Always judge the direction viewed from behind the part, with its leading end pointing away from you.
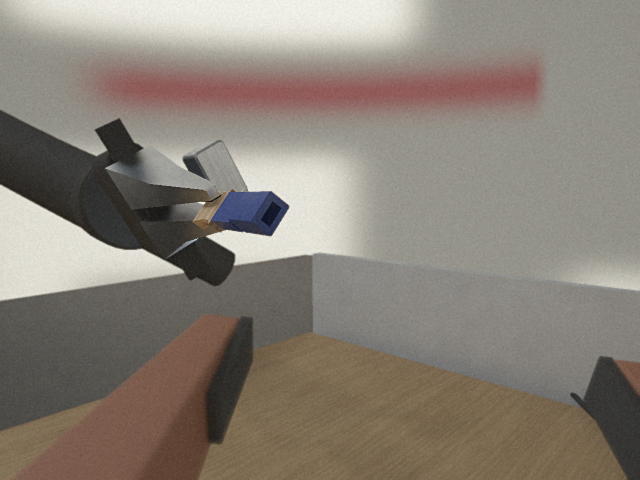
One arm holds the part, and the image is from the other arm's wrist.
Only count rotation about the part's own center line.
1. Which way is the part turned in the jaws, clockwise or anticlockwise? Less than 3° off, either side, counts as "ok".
clockwise
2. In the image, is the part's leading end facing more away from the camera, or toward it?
toward
